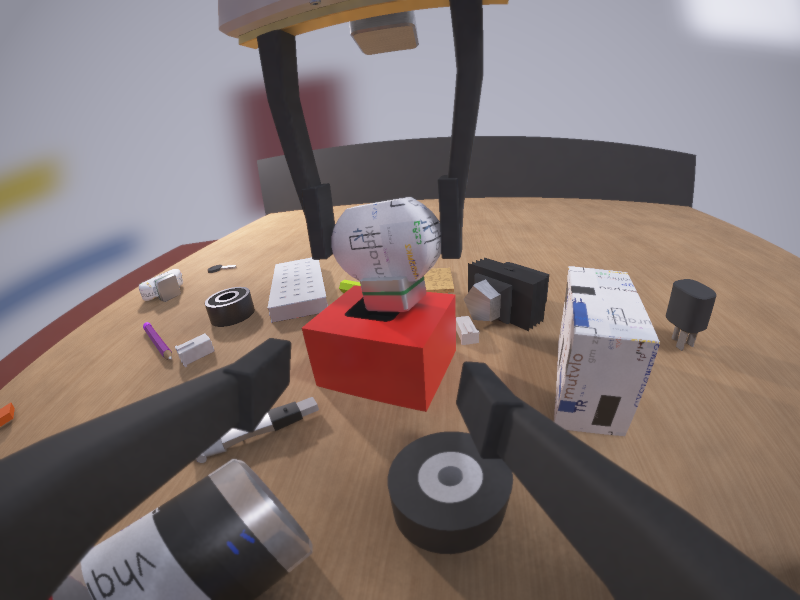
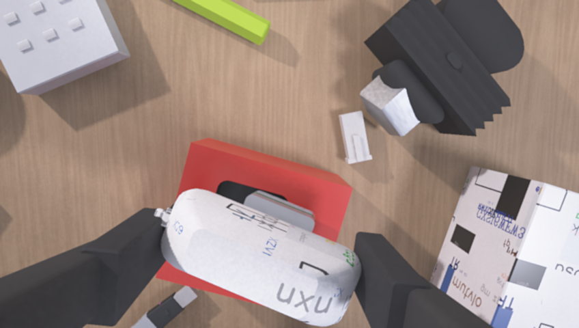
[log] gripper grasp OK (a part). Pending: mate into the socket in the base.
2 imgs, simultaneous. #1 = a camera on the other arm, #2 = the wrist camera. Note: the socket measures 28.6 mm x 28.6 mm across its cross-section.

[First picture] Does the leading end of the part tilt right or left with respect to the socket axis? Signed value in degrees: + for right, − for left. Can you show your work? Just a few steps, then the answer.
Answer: Leading end at (397, 302)
50 mm back along its center line: (378, 207)
If it were straight, that would be at (388, 207)
The difference has a component of 9.7 px left
At about 2.08 px/mm, that's 9.7 / 2.08 = 4.7 mm
Its back end leans asin(4.7 / 50) = 5° that way, so its leading end points right
So: 5
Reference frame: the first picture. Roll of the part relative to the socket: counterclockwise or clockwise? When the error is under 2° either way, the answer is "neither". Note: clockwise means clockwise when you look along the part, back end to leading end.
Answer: clockwise
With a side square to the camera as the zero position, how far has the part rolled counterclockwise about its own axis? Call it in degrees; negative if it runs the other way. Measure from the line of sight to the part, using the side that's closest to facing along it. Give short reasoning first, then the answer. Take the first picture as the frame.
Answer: Across its leading end, its midline runs from (378, 302) to (417, 302)
Square to the camera, that would run from (374, 306) to (419, 298)
So it's rolled about 33° clockwise
So: -33
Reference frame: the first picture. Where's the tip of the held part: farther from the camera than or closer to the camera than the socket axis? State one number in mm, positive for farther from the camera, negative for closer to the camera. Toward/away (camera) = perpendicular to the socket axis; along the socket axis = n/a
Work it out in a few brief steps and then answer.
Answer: The first picture: leading end at (397, 302), socket at (377, 306)
The second picture: leading end at (274, 230), socket at (245, 222)
Let g be the gap along the axis, d the offset away from the first picture's camera, and s the offset to the right in the first picture
s ≈ 10.6 mm
In the first picture it looks 1.1 mm out along the axis: 0.9 g + 0.44 d - 0.01 s = 1.1
In the second picture it looks 0.0 mm out along the axis: 0.28 g - 0.85 d - 0.45 s = 0.0
Solving: g = 3.5 mm, d = -4.5 mm
So: -4.5
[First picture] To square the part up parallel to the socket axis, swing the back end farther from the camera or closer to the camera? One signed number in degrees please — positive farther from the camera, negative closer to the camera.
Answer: -7
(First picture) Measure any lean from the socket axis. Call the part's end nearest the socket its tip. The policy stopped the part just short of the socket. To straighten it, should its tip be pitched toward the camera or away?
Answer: Its tip should be pitched away from the camera.
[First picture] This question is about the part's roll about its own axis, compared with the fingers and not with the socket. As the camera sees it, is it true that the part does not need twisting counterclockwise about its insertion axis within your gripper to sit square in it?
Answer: No
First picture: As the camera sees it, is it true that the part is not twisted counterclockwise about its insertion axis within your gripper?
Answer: Yes
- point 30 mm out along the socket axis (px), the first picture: (371, 253)
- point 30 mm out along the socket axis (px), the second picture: (237, 248)
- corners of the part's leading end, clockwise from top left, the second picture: (257, 190), (314, 213), (292, 271), (235, 247)
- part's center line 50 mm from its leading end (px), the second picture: (250, 270)
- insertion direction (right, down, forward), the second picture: [-0.03, -0.12, 0.99]
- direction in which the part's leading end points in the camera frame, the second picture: [0.08, -0.02, 1.00]
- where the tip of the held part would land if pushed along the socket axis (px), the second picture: (274, 228)
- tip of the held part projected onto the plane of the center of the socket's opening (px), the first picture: (397, 308)
